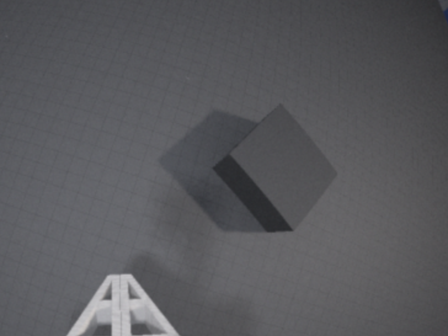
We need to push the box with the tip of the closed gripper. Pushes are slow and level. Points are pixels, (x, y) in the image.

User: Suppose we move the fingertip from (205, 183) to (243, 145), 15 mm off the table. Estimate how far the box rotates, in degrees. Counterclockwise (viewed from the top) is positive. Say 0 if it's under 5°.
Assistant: -23
